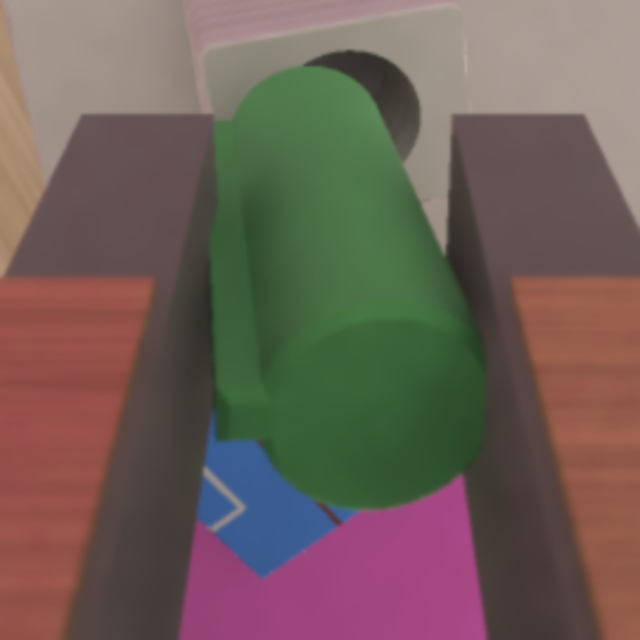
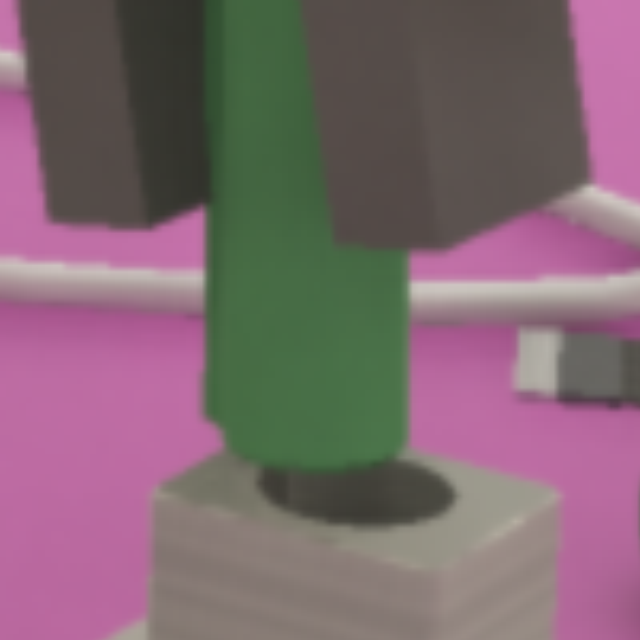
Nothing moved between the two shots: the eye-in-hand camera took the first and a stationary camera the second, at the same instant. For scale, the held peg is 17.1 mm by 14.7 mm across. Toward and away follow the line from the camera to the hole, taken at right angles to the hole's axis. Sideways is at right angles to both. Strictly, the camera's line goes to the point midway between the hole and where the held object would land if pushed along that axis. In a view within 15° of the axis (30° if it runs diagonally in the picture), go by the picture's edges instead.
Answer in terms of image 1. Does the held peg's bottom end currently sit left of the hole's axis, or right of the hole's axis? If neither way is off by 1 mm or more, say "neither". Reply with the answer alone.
left
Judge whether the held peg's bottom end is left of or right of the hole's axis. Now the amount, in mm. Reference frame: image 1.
3.9 mm left
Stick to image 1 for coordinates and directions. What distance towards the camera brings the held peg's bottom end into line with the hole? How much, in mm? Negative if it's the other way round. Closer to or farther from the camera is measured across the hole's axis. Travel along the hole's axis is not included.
-1.7
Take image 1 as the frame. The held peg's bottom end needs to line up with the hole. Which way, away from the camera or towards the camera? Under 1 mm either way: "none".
away
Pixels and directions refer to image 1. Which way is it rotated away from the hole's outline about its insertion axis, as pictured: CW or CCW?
CW
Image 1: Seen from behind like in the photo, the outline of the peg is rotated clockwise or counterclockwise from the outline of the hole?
clockwise
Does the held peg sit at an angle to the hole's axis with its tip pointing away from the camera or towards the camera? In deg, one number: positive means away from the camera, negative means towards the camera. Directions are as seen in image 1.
4
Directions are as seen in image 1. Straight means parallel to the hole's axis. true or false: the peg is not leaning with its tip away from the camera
false
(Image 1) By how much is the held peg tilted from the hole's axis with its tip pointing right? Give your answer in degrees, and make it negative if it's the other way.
3
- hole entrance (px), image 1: (344, 124)
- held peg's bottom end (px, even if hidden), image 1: (305, 136)
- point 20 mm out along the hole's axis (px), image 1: (394, 221)
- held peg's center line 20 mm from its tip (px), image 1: (331, 230)
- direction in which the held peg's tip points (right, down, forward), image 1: [-0.12, -0.31, 0.94]
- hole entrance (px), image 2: (356, 489)
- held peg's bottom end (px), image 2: (313, 447)
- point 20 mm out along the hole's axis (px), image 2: (367, 251)
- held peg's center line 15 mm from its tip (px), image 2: (315, 265)
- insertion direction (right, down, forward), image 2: [0.01, 0.97, 0.25]
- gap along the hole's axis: 2.2 mm
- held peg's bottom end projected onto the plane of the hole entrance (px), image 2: (312, 473)
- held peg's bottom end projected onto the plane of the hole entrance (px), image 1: (301, 126)
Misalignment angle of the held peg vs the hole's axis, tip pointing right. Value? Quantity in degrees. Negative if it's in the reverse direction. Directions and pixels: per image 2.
2
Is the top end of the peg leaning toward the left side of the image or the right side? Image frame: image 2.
Left side
